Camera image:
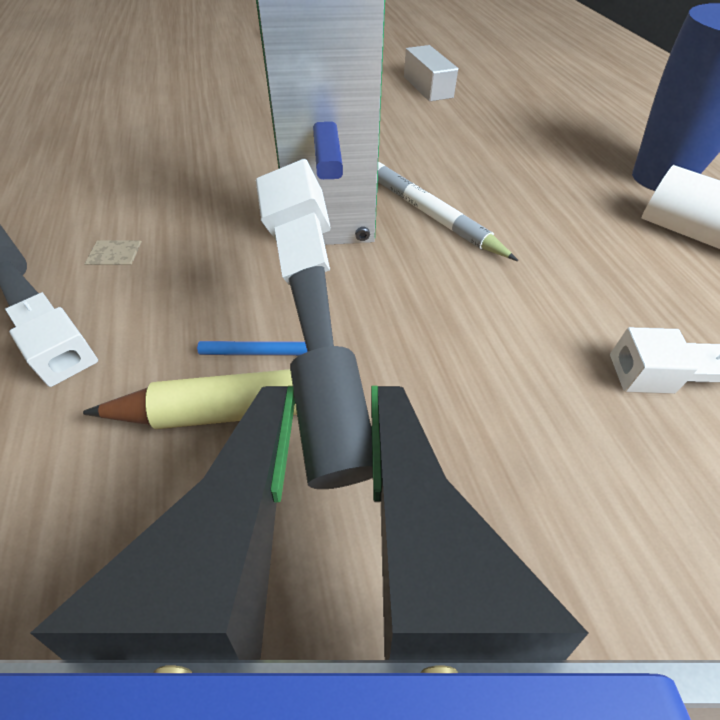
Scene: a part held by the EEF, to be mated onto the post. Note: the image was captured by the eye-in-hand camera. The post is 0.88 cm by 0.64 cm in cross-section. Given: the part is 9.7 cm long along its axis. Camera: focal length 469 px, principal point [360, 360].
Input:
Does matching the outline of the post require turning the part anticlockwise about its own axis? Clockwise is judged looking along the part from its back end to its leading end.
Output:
No
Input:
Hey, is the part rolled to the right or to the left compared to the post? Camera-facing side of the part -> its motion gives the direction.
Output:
Left
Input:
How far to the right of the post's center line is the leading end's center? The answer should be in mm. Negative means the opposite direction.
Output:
-13
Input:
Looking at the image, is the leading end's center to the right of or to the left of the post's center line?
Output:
Left
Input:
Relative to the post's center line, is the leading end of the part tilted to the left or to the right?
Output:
Left
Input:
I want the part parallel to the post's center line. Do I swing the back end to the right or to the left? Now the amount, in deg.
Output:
Left, 6°
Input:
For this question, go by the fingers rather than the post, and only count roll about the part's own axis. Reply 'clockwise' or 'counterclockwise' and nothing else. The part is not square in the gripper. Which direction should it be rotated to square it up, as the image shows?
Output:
clockwise
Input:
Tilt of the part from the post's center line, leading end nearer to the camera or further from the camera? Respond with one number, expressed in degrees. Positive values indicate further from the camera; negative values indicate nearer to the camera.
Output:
-11
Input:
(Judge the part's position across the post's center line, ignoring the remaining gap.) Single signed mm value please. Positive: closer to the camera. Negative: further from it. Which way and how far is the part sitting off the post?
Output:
-3
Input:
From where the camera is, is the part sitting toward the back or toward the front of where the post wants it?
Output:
back
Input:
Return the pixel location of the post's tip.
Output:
[329, 170]
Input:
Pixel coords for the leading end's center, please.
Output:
[289, 185]
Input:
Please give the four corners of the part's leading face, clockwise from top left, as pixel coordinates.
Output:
[254, 178], [305, 157], [322, 191], [275, 210]
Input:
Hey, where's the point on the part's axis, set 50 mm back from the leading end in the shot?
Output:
[313, 312]
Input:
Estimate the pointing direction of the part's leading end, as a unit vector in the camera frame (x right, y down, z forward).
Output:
[-0.20, -0.87, 0.45]
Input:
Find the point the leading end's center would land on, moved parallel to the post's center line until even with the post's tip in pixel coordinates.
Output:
[289, 179]
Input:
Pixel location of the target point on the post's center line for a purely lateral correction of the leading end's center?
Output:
[330, 176]
